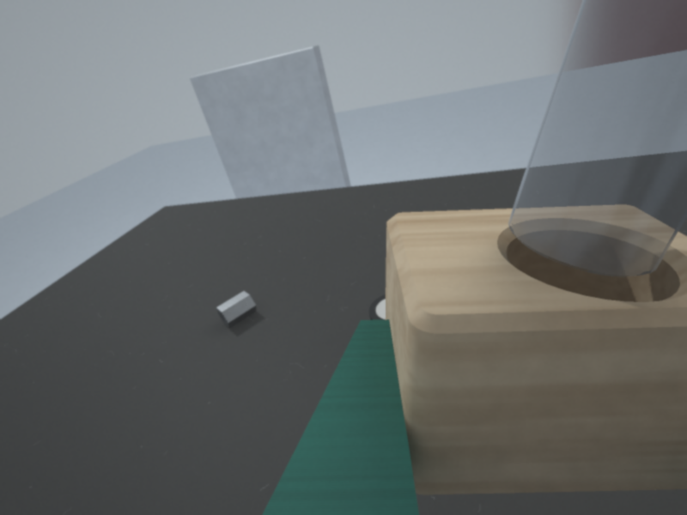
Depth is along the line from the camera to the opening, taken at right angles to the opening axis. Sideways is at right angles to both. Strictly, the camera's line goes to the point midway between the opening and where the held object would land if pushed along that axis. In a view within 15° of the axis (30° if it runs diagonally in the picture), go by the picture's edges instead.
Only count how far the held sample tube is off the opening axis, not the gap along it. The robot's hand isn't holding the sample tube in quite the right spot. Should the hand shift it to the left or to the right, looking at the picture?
It should shift it to the right.
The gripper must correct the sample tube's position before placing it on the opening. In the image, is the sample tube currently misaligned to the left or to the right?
To the left
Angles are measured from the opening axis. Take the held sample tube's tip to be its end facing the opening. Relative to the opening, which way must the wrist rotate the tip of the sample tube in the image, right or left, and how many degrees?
Right, 7 degrees
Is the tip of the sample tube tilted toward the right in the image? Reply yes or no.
no
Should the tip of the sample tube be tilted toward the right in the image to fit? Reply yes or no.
yes
